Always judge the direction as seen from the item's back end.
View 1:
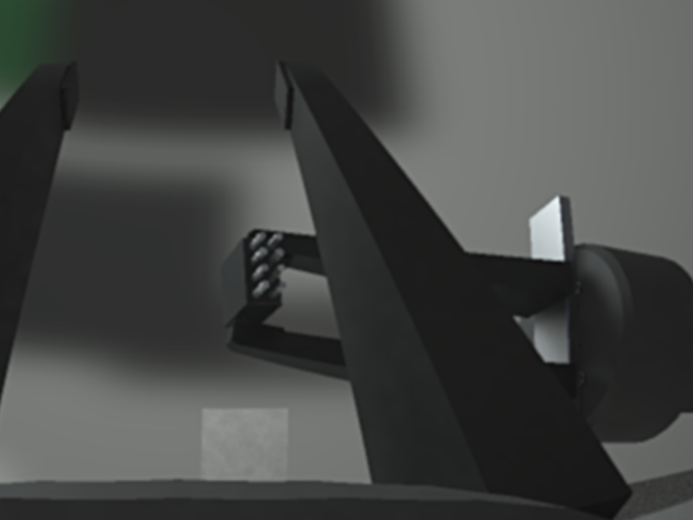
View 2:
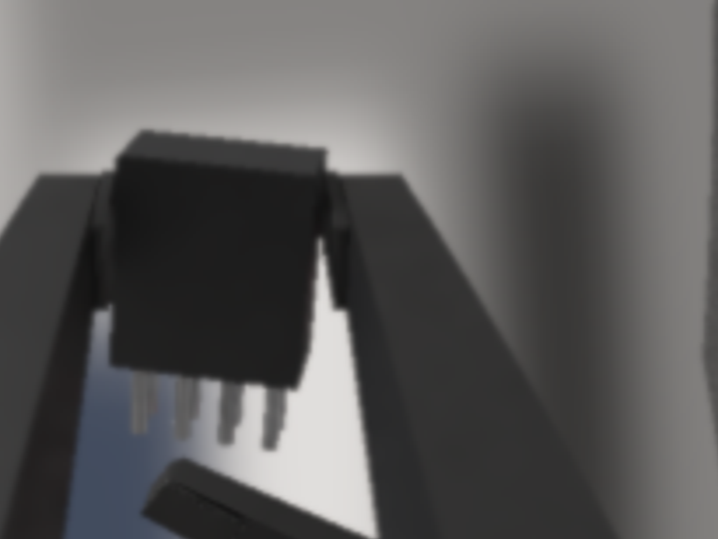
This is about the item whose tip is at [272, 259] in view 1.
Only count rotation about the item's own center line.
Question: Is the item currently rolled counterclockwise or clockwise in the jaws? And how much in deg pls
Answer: clockwise, 11°
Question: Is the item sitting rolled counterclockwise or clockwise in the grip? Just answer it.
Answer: clockwise
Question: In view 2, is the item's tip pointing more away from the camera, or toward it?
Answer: away
